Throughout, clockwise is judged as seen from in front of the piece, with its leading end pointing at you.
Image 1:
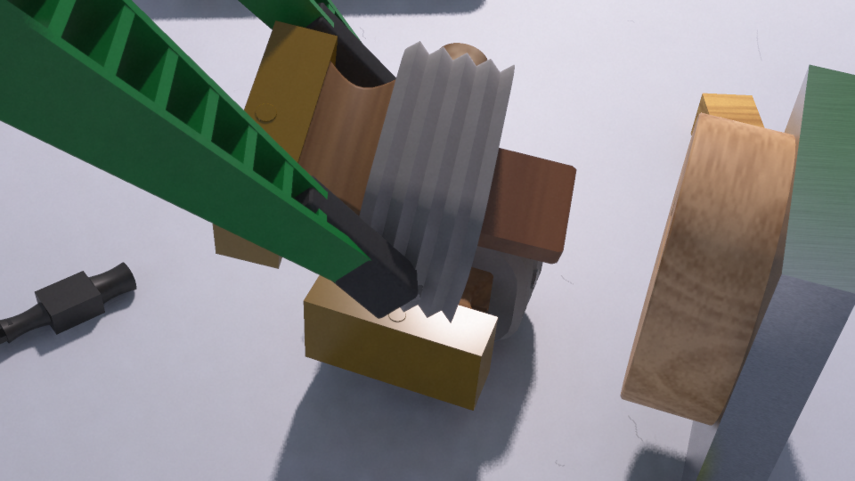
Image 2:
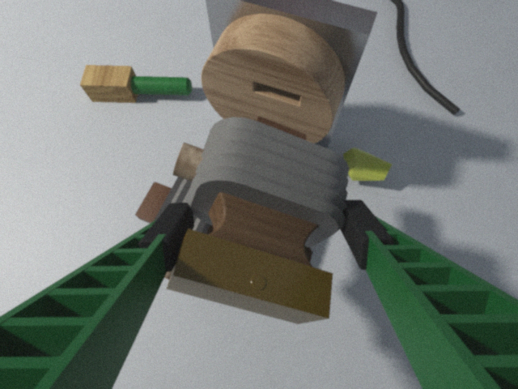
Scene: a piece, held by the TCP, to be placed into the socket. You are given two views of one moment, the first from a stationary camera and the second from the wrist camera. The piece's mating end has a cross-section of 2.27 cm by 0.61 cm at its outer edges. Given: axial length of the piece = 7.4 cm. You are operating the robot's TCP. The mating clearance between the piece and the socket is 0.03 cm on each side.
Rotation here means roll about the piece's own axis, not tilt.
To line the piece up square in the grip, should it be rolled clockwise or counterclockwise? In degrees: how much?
Clockwise, 21 degrees
